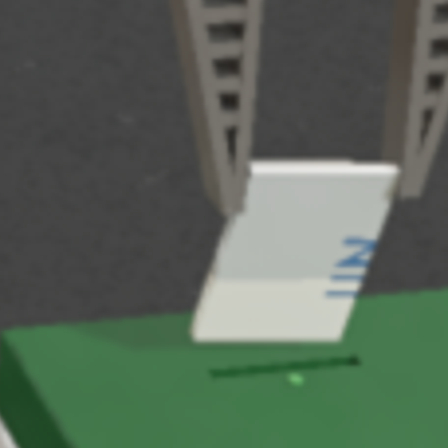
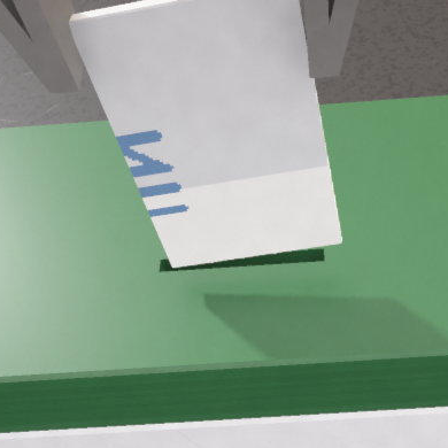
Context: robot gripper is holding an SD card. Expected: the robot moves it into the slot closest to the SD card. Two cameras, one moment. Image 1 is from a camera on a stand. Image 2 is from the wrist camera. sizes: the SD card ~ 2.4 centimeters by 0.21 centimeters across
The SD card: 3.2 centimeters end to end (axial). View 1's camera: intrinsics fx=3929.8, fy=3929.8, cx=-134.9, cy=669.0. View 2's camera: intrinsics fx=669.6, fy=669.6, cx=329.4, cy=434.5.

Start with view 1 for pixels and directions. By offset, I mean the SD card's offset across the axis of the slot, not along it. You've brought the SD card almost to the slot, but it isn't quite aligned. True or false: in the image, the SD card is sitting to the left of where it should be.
True
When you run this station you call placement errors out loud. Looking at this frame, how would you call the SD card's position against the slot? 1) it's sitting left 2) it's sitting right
1
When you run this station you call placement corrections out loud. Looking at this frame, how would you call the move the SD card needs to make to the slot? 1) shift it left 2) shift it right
2
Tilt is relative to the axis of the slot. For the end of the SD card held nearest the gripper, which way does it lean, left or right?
right
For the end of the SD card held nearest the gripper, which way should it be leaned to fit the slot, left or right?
left
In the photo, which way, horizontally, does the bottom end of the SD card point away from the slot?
Left
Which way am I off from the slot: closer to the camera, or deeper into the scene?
Deeper into the scene.
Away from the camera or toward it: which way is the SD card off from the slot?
away
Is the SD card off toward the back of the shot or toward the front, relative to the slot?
Toward the back
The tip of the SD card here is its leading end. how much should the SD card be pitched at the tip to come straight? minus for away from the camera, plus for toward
+6°
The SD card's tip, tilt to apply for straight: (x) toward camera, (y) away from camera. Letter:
x
